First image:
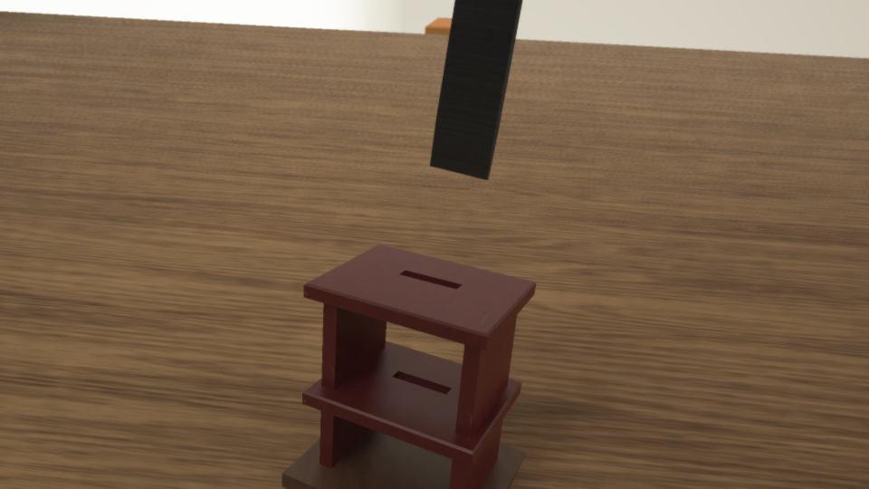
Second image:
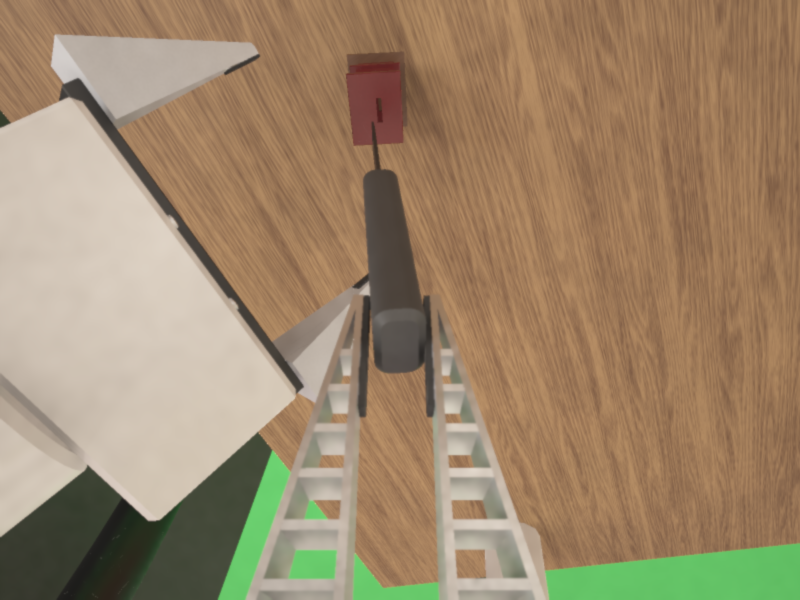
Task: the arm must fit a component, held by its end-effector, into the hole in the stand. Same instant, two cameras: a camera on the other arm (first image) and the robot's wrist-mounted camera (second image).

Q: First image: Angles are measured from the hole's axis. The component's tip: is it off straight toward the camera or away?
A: Toward, by 3.0°.

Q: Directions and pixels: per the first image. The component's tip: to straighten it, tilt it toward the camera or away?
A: Away, by 3.0°.

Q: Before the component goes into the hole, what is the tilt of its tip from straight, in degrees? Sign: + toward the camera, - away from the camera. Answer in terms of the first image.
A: +3.0°

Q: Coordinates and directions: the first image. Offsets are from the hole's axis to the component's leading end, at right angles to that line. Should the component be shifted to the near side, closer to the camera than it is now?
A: No

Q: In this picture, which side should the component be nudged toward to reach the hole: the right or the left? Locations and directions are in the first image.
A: It should be nudged toward the left.

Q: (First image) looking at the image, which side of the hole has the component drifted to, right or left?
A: right

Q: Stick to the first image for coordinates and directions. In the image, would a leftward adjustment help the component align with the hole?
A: Yes

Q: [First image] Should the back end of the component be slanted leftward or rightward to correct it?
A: It should be slanted leftward.

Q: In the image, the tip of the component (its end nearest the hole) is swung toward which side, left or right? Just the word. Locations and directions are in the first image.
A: left
